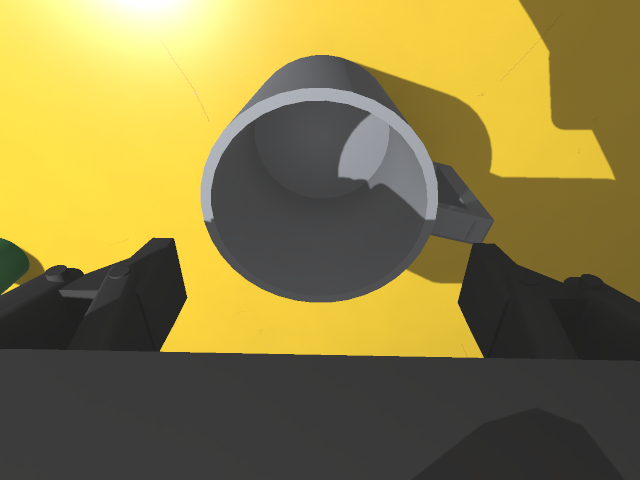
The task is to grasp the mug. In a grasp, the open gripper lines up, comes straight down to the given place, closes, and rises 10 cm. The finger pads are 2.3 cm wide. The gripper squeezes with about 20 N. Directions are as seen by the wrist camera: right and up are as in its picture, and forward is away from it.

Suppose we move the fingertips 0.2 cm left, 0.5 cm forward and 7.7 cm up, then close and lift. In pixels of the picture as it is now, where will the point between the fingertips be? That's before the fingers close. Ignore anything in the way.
(314, 26)

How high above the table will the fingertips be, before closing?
7.0 cm

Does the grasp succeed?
No.
